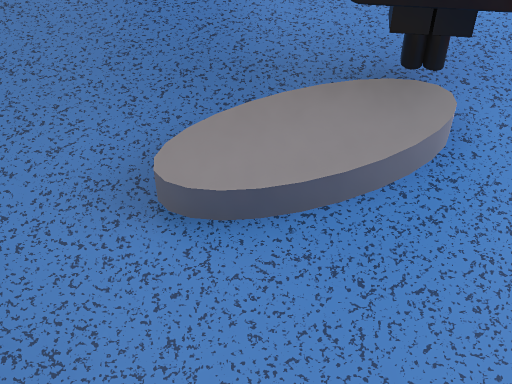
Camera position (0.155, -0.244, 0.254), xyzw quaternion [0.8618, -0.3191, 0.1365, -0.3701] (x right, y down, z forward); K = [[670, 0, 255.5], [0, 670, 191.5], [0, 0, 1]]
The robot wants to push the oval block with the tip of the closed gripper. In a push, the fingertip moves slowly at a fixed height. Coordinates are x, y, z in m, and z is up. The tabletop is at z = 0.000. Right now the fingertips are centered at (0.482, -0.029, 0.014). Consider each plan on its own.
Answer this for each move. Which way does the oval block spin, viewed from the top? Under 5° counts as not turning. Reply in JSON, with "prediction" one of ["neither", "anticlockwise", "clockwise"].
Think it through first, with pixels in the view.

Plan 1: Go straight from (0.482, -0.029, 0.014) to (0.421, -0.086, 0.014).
Center of mass: (311, 144)
Path: (421, 61) to (431, 142)
Looking along the push, its line passes 0.067 m left of the center of mass.
Pushing on the left turns it clockwise.
Answer: {"prediction": "clockwise"}

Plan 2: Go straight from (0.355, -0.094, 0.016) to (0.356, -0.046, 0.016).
Center of mass: (311, 144)
Path: (362, 199) to (299, 153)
Looking along the push, its line passes 0.015 m left of the center of mass.
Pushing on the left turns it clockwise.
Answer: {"prediction": "clockwise"}

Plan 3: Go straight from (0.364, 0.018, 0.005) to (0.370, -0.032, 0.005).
Center of mass: (311, 144)
Path: (237, 111) to (298, 145)
The line of the push goes through the center of mass.
That leaves almost no lever to turn it.
Answer: {"prediction": "neither"}
